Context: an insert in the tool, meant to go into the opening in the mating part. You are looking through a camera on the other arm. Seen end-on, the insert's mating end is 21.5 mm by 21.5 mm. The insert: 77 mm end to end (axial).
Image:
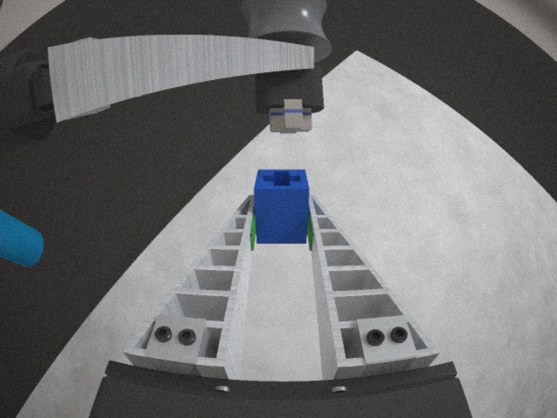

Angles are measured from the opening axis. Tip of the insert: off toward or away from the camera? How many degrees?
Toward, 21°
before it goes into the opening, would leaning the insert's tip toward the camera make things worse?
yes
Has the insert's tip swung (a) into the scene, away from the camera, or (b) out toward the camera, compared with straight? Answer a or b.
b
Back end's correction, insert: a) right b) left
a
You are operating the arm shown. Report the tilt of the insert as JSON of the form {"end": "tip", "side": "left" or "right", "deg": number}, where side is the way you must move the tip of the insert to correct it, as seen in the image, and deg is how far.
{"end": "tip", "side": "left", "deg": 3}
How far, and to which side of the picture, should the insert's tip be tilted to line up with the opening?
3° to the left
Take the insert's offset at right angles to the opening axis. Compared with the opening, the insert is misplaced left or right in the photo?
Right
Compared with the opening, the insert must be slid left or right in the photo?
Left
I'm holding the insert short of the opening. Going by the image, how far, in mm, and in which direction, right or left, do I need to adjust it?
5 mm, left
